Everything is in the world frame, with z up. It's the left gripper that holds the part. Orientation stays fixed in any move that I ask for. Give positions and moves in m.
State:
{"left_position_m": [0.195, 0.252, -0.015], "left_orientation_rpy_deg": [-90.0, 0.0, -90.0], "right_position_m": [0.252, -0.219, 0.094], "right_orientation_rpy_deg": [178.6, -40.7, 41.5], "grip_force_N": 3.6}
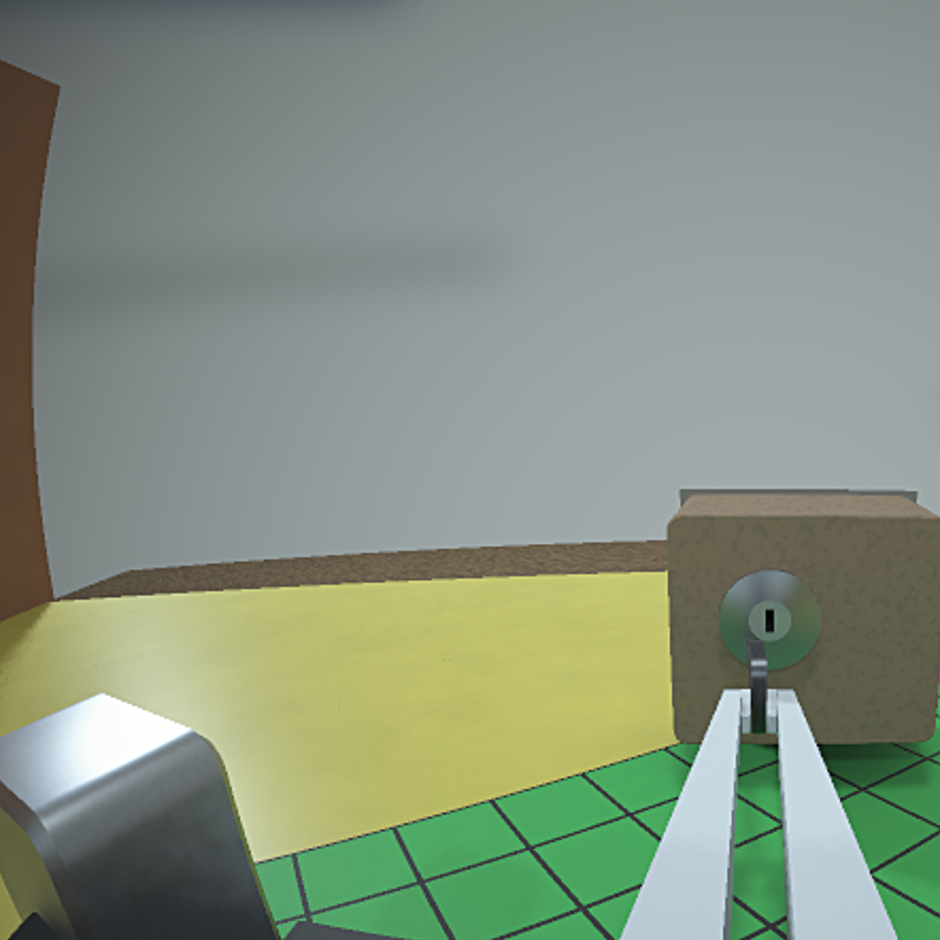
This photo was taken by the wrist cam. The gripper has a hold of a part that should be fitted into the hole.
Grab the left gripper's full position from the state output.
[0.195, 0.252, -0.015]
